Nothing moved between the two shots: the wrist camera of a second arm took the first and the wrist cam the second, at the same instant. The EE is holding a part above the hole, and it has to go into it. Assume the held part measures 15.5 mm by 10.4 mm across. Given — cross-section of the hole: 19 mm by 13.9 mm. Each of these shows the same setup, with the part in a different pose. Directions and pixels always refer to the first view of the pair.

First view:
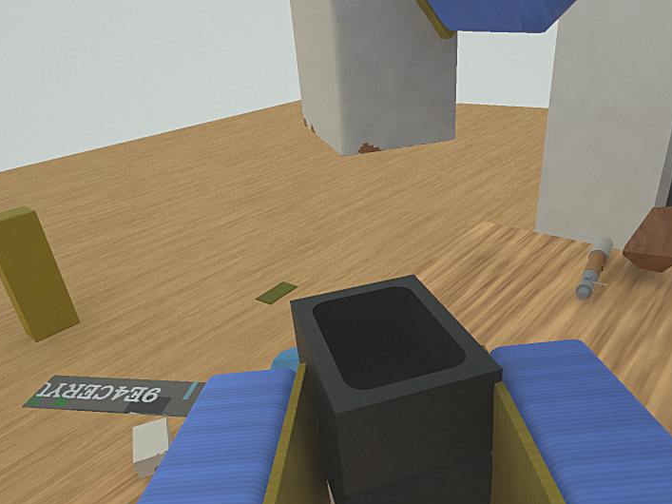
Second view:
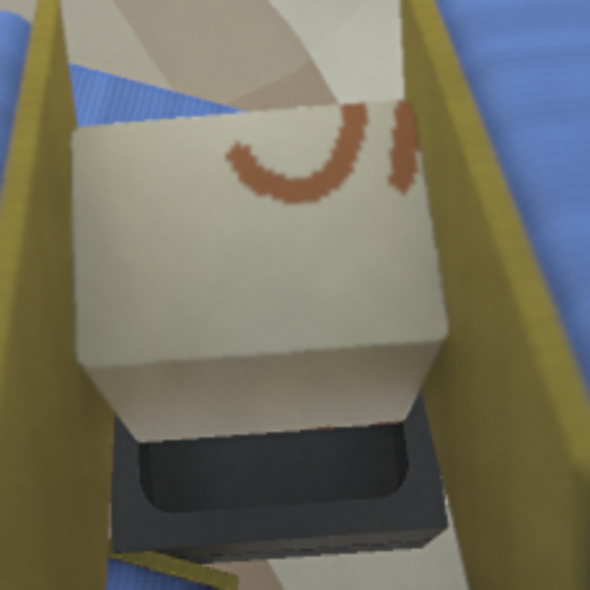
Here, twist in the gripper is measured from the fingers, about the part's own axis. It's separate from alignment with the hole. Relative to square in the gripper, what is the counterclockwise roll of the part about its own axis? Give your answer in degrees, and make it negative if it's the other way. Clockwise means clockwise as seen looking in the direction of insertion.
0
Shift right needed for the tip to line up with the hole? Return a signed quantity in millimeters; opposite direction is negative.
0.0
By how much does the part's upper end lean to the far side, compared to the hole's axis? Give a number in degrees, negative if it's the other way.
0
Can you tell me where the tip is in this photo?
(371,131)
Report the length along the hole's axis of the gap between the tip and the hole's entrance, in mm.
23.3 mm

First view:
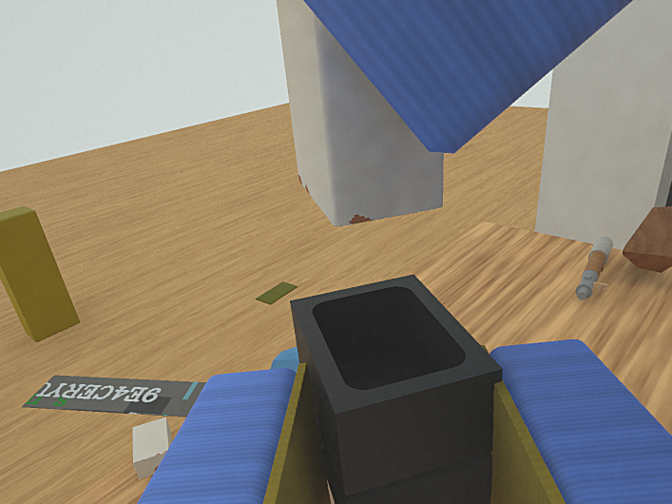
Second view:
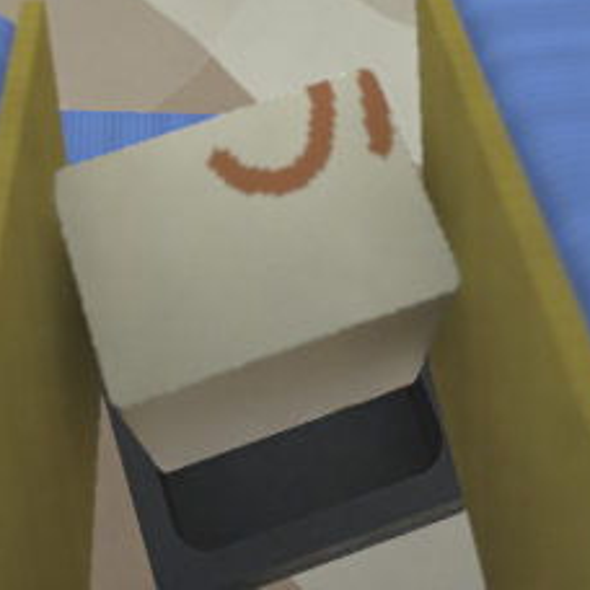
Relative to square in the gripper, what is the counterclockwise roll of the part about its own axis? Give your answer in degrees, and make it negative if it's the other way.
+14
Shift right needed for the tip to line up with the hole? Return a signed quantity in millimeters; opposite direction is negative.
+1.1
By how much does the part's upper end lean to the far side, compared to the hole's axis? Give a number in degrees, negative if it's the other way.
0
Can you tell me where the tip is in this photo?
(363,192)
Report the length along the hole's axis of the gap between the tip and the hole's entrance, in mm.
17.6 mm

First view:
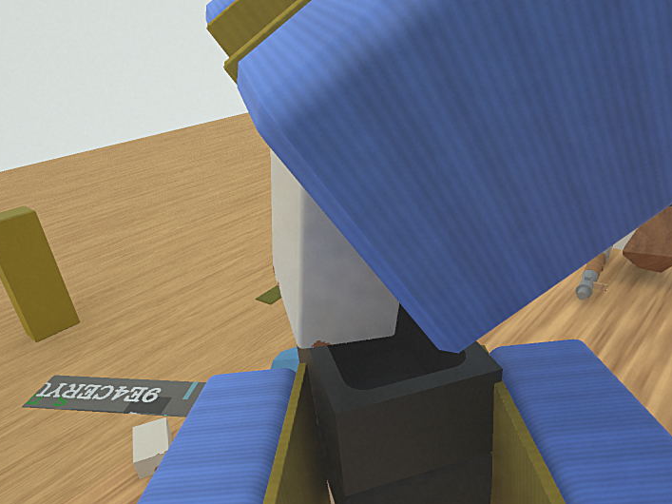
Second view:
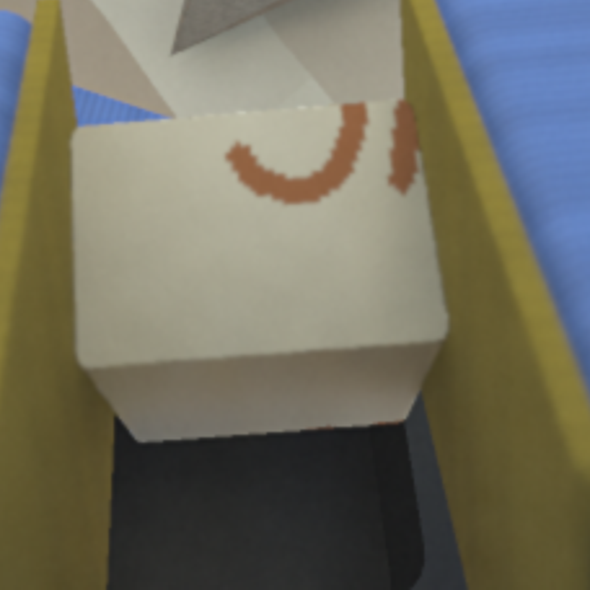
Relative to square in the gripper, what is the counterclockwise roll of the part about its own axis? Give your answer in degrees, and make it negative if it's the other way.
0
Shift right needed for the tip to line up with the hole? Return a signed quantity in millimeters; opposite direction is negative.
+5.9
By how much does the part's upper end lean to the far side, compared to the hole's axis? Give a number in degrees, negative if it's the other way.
-6
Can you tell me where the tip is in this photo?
(329,298)
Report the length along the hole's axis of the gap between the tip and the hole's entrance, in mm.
5.5 mm

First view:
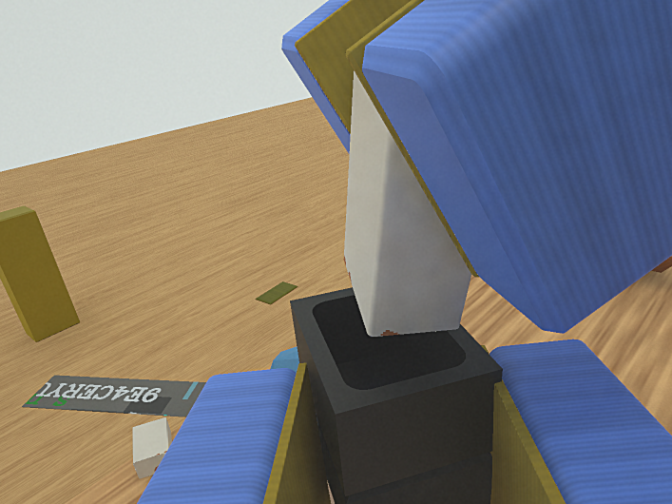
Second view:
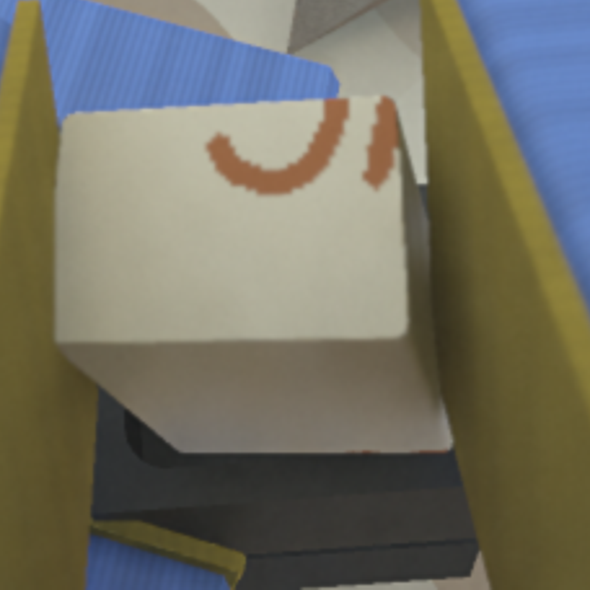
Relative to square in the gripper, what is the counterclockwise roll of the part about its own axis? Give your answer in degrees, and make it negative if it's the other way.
-6
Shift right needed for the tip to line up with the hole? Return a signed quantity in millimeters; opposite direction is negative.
-1.9
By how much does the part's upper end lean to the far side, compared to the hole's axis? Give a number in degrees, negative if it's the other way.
-7
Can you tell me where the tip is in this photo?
(396,290)
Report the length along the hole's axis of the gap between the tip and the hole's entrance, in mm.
4.1 mm

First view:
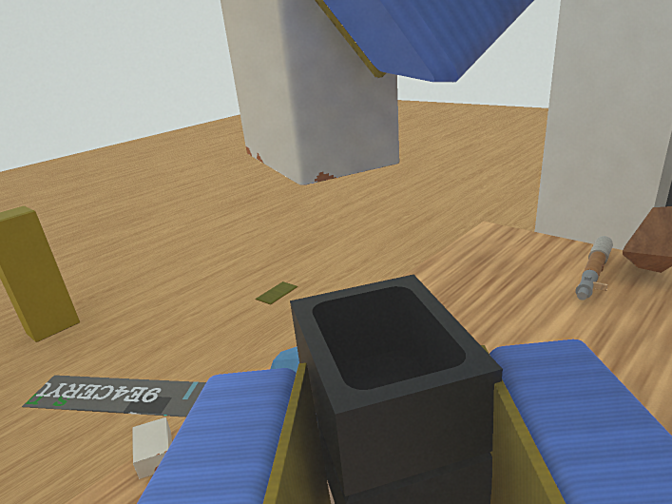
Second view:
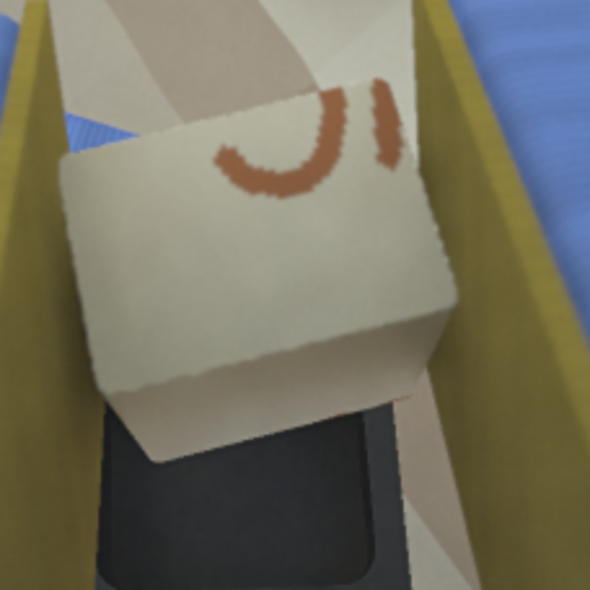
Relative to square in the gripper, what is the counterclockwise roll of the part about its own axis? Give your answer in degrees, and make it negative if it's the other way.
+9
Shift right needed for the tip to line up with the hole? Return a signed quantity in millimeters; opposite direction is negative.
+5.6
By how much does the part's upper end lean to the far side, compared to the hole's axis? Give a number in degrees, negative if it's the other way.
0
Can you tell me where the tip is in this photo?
(317,157)
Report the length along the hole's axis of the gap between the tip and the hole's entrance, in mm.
20.8 mm
